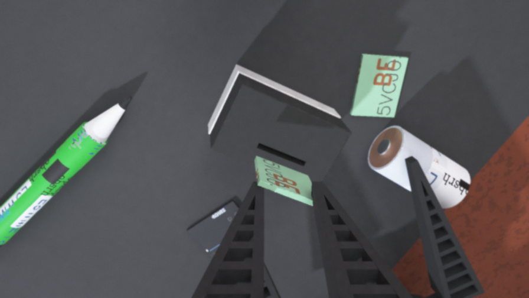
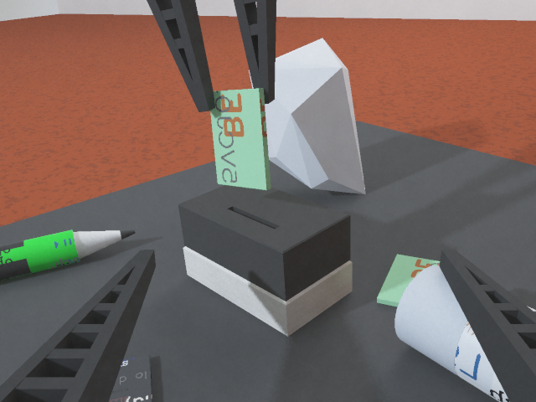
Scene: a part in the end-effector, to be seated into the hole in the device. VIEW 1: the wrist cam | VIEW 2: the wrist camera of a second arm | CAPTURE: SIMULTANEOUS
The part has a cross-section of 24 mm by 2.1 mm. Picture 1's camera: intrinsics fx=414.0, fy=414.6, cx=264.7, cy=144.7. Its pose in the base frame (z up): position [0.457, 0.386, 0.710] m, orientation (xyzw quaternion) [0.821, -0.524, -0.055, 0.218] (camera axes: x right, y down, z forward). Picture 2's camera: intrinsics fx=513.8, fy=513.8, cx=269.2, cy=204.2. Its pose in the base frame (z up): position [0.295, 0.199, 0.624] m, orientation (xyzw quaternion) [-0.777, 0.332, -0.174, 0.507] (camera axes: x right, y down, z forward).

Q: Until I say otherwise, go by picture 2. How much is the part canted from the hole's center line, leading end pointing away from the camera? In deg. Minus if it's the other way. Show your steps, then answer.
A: If it were straight, the part would be seen about 67° from end-on
It's seen about 79° from end-on
Its back end leans 79 - 67 = 12° further from the camera, so its leading end points nearer to the camera
Final answer: -12
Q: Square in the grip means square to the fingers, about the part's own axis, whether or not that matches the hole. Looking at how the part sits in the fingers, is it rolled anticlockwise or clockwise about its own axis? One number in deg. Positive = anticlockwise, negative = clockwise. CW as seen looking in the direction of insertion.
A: -22
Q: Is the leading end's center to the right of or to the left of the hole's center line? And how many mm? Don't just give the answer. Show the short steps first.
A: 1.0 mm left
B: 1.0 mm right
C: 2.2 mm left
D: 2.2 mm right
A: Leading end at [243, 186], hole at [252, 217]
Gap along the axis ≈ 11.4 mm
Pushed straight in, it lands at [246, 217]
Its miss has a component of 6.4 px to the left
Scale that way ≈ 2.89 px/mm
Offset = 6.4 / 2.89 = 2.2 mm
Final answer: C
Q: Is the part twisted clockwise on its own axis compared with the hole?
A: no
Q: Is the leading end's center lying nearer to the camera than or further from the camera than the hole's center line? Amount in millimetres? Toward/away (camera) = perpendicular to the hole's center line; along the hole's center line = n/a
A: 0.5 mm further
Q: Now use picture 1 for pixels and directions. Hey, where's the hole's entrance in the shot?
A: [281, 154]
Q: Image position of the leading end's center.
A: [281, 167]
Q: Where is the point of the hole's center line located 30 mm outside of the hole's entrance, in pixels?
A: [295, 188]
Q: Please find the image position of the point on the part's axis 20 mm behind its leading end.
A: [286, 183]
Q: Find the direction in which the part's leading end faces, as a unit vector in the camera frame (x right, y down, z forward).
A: [-0.06, -0.24, 0.97]
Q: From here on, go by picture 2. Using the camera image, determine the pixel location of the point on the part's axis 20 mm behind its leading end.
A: [238, 127]
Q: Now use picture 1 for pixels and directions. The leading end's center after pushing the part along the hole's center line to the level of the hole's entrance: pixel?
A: [276, 156]
